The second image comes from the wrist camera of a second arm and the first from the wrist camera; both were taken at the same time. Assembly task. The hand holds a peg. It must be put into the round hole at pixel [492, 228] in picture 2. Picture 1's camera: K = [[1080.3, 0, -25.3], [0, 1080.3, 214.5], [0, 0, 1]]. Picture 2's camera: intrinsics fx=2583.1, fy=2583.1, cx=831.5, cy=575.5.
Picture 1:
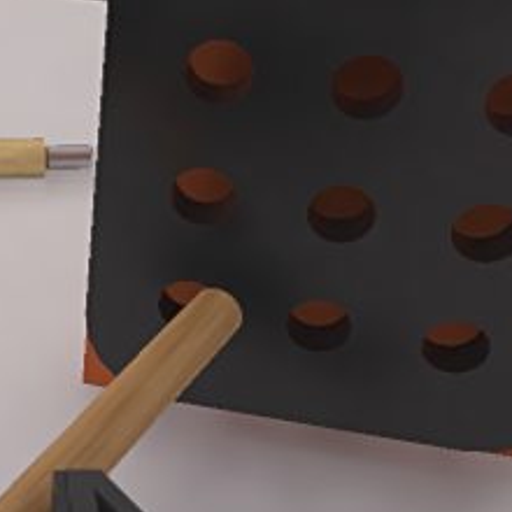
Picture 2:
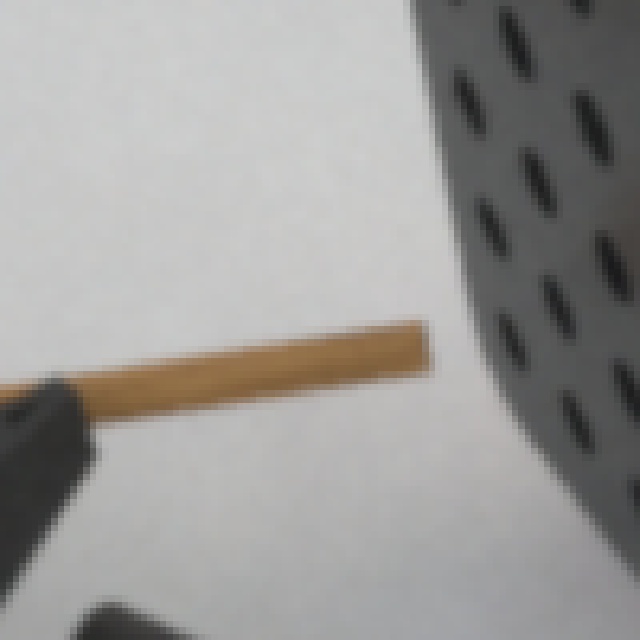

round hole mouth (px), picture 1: (202, 196)
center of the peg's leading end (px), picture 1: (217, 311)
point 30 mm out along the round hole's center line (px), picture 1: (178, 331)
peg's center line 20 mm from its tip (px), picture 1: (136, 398)
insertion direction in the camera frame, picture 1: [0.26, -0.48, 0.84]
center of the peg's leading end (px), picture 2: (427, 346)
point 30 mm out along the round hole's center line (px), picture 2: (241, 325)
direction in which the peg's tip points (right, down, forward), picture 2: [0.98, -0.16, 0.06]
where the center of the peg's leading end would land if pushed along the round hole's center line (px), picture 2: (518, 309)
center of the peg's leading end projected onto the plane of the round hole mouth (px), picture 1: (223, 263)
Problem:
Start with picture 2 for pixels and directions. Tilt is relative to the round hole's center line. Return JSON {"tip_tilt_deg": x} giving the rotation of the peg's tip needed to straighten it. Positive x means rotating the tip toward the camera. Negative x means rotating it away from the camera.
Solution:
{"tip_tilt_deg": -18}
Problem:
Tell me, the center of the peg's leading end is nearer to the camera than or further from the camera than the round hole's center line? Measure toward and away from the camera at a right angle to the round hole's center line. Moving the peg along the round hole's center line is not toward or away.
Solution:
further
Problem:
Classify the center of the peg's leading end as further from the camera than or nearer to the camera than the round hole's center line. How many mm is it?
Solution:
3 mm further
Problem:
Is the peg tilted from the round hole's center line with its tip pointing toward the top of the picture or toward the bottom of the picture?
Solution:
down
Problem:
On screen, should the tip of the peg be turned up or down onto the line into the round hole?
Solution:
up
